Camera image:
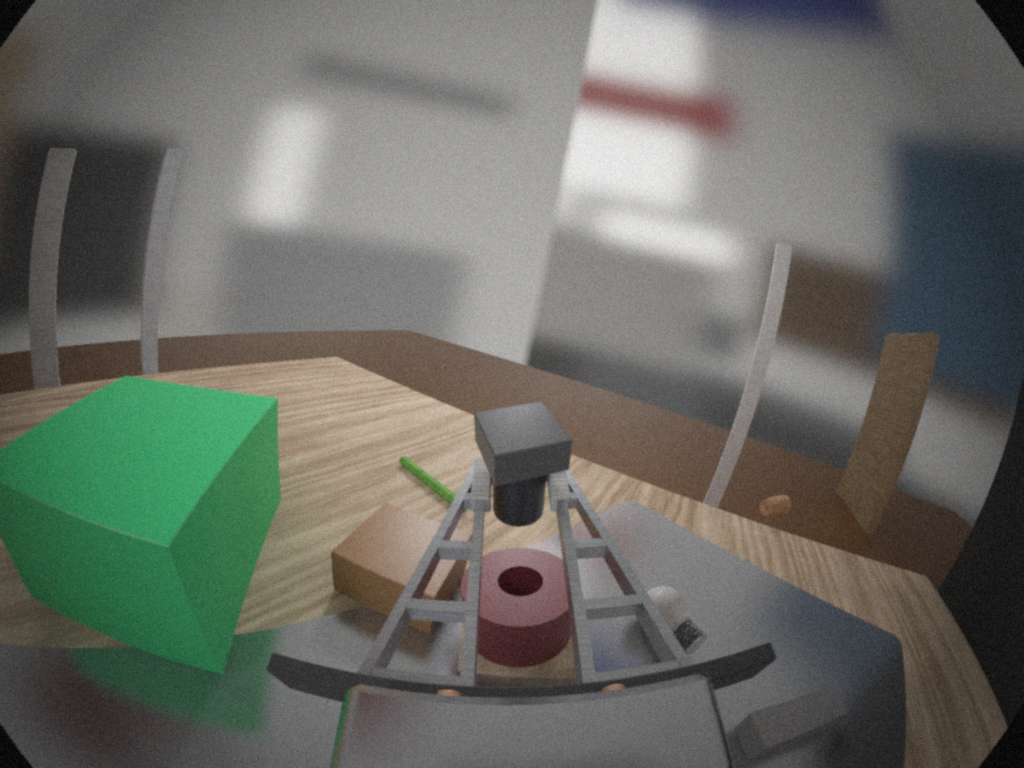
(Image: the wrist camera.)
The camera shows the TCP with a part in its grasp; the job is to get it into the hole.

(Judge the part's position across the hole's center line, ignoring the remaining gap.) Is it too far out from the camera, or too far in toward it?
Too far in toward the camera, 2.3 mm.

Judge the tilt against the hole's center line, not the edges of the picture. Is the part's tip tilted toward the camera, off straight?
No.

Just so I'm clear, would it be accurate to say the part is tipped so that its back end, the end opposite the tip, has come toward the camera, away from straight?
Yes
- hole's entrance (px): (520, 580)
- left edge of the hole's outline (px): (497, 580)
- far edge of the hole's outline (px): (520, 566)
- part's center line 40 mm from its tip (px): (520, 436)
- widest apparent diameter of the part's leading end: 41 px
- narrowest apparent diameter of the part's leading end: 29 px
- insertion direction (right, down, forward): [0.01, 0.97, 0.25]
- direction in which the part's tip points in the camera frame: [0.00, 0.88, 0.47]
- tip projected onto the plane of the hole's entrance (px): (517, 583)
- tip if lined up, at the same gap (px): (521, 508)
